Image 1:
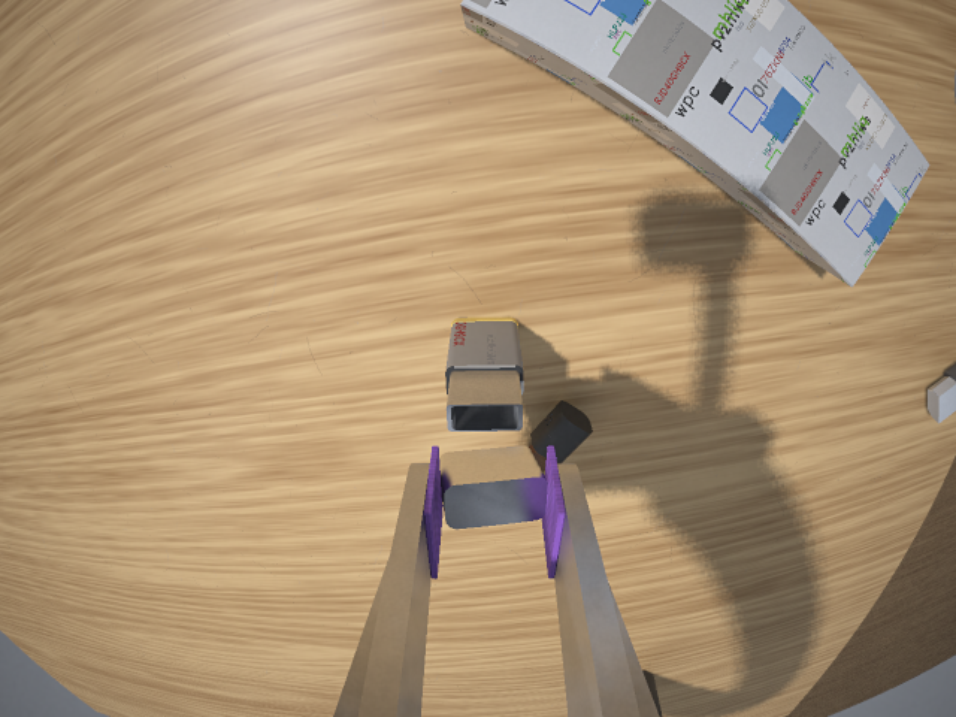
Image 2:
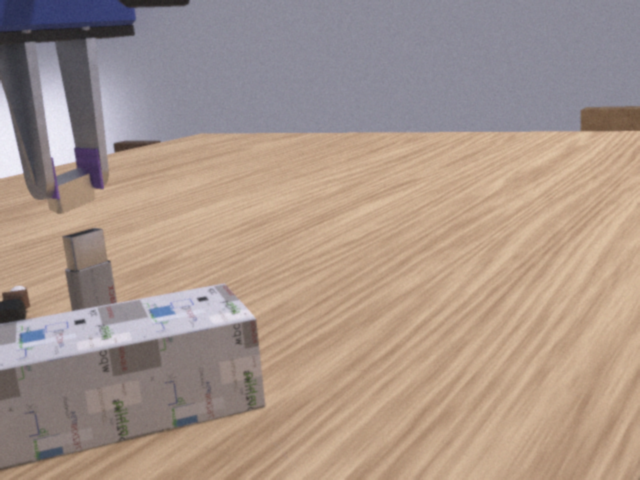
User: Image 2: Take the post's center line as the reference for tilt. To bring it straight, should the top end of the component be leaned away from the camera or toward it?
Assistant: Lean it 14 degrees away from the camera.
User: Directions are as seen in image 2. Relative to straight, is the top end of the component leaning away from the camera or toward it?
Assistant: It leans 14 degrees toward the camera.
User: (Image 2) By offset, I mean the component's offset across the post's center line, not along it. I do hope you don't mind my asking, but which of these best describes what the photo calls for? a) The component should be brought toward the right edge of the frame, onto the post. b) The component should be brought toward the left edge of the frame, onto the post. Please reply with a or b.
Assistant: a
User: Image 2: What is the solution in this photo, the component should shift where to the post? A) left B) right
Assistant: B
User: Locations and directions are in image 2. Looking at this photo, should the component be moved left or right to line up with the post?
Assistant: It should be moved right.
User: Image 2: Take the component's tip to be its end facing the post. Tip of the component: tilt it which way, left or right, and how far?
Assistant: 2° to the left
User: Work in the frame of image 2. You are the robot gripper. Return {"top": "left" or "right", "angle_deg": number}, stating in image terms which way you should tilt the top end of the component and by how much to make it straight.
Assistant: {"top": "right", "angle_deg": 2}
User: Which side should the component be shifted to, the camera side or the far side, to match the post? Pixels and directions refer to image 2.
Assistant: The camera side, 4.3 mm.
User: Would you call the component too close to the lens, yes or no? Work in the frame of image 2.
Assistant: No
